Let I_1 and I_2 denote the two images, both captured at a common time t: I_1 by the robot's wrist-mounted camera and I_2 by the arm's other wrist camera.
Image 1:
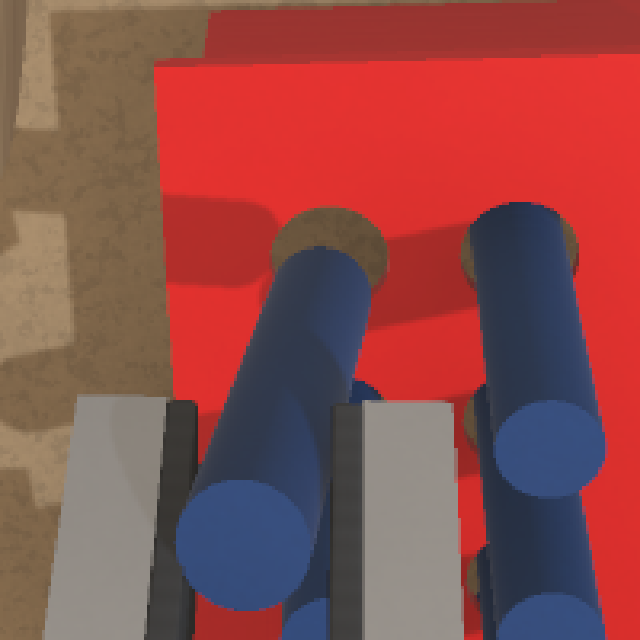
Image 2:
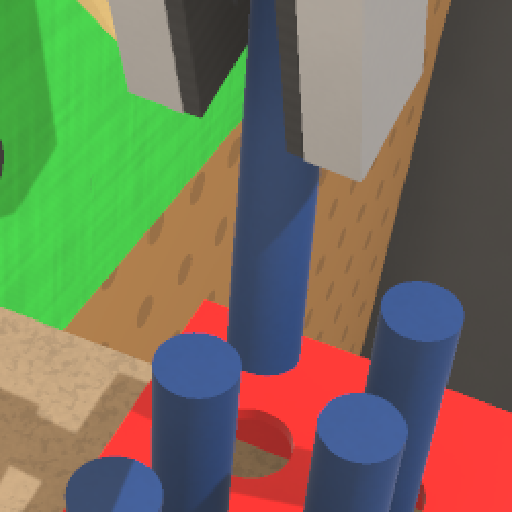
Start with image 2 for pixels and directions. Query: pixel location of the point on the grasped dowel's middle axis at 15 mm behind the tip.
(274, 230)
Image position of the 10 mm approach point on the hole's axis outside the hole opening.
(254, 383)
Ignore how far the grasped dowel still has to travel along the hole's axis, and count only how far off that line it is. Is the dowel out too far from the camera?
Yes
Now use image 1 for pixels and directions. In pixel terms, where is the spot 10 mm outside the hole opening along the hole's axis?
(328, 321)
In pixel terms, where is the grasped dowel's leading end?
(321, 296)
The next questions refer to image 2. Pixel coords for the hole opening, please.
(248, 442)
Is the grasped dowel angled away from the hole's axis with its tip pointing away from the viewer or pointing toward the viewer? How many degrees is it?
toward, 12°
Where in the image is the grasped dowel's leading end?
(263, 353)
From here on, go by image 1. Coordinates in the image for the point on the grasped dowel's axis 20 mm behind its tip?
(292, 386)
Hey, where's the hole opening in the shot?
(329, 260)
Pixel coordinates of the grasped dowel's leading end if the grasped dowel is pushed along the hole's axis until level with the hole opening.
(322, 227)
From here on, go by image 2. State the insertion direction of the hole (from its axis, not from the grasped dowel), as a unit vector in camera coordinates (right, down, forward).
[-0.11, 0.62, 0.77]
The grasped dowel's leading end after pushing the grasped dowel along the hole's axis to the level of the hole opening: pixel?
(256, 422)
